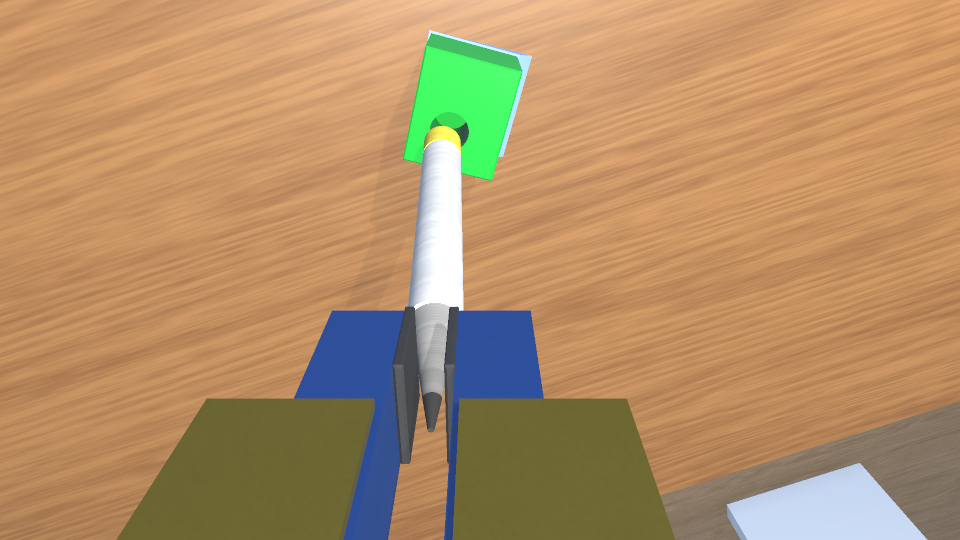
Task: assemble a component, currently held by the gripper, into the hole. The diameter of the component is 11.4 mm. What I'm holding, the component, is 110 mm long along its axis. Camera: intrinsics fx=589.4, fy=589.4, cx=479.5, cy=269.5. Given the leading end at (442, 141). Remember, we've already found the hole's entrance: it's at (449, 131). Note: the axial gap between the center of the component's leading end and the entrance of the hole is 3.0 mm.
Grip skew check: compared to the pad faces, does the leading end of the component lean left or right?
left

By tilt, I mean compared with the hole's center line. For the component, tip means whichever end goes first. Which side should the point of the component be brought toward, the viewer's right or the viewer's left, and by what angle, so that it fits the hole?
The viewer's right, 3°

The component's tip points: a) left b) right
a

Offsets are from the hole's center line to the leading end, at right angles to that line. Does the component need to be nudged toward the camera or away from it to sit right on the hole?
Toward it

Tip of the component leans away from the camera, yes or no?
No

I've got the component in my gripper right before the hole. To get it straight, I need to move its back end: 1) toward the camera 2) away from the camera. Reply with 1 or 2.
1

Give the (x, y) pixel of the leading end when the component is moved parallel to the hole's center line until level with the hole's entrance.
(442, 139)

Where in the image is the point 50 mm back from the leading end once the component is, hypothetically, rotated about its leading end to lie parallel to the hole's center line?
(432, 204)

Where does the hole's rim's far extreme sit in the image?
(446, 150)

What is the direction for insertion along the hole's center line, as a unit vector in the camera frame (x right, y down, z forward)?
[-0.01, -0.49, 0.87]

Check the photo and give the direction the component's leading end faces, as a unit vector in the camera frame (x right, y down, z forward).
[-0.03, -0.60, 0.80]
